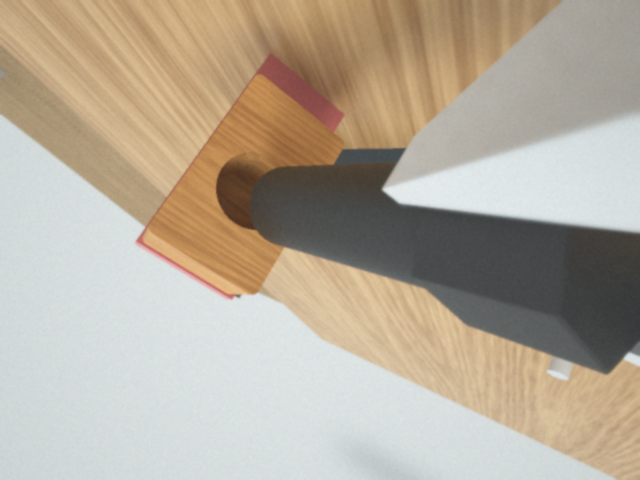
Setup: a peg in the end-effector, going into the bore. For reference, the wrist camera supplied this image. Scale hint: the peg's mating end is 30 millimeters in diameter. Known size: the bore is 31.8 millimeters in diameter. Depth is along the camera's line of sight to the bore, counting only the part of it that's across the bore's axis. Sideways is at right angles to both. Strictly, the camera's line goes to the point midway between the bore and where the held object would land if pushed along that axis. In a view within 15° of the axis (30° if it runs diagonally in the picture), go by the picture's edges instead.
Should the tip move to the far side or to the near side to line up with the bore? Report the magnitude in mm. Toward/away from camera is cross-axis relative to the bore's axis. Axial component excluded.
Near side, 2.4 mm

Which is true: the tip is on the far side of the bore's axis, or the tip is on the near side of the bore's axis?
Far side

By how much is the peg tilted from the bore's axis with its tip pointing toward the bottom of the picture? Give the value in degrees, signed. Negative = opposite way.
-14
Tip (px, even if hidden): (283, 206)
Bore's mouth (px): (255, 190)
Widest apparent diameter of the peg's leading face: 68 px
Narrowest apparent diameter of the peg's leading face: 60 px
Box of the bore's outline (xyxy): [216, 152, 292, 230]
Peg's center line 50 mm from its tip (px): (362, 216)
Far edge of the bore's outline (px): (286, 173)
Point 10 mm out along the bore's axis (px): (263, 185)
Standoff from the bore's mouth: 11.6 mm
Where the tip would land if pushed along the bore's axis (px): (274, 210)
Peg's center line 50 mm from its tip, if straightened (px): (344, 176)
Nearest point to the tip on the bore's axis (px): (264, 184)
